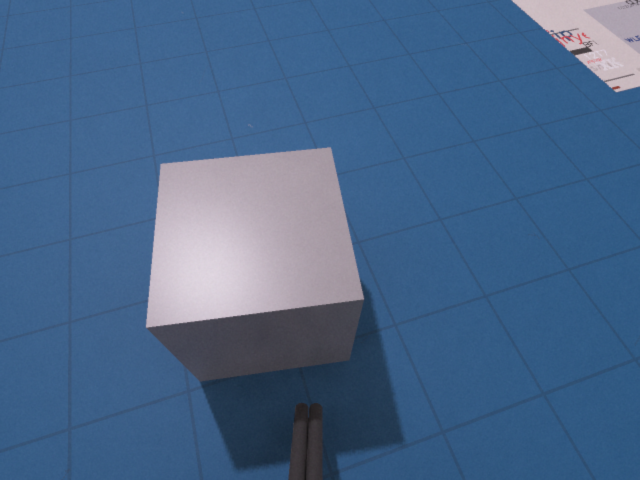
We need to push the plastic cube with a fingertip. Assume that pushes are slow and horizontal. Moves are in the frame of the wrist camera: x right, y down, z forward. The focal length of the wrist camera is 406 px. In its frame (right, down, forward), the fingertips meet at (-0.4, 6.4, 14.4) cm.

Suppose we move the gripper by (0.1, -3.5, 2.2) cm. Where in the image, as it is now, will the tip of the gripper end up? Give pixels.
(313, 311)

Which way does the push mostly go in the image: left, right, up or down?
up

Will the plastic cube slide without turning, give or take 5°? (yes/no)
no

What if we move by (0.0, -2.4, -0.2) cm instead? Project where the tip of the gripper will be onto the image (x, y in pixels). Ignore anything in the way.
(308, 354)

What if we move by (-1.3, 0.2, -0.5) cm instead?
(270, 432)
